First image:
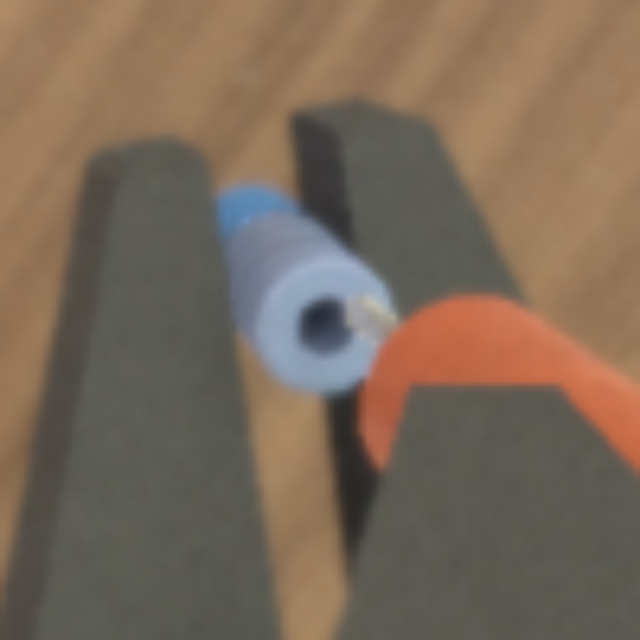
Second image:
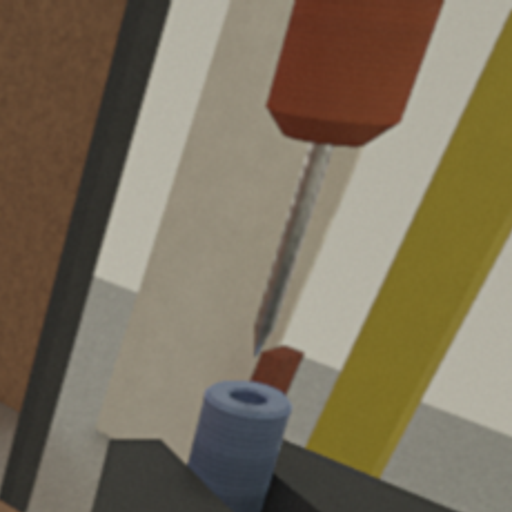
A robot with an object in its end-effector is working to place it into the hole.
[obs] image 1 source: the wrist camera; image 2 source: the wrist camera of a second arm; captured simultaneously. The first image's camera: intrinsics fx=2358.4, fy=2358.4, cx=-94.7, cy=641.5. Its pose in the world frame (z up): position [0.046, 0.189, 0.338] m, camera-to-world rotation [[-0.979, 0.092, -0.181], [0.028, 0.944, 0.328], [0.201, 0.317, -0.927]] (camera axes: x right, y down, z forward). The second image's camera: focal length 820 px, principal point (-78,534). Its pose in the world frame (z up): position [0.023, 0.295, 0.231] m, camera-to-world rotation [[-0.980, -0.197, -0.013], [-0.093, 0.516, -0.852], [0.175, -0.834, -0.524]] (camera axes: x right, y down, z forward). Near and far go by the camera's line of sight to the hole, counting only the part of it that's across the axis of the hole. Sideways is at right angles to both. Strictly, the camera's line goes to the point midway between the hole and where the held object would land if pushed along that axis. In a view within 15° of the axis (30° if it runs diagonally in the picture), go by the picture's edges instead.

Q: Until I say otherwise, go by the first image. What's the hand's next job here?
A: Tilt the object's rear end 2° left, pivoting on its tip. Shift the object 2.5 mm down in the image. Then guide it straight in.
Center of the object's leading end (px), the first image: (347,299)
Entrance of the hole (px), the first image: (326,328)
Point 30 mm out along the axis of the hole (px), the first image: (472,484)
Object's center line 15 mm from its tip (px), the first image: (426,367)
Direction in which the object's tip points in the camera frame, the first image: [-0.10, -0.37, 0.92]
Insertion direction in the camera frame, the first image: [-0.07, -0.37, 0.93]
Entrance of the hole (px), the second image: (248,395)
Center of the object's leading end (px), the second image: (254,356)
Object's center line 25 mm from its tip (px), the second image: (348,60)
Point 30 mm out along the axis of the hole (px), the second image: (349,32)
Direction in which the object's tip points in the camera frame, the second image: [-0.07, 0.82, 0.56]
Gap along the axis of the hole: 3.0 mm
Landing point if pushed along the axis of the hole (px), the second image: (246,385)
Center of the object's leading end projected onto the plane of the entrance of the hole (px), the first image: (334,287)
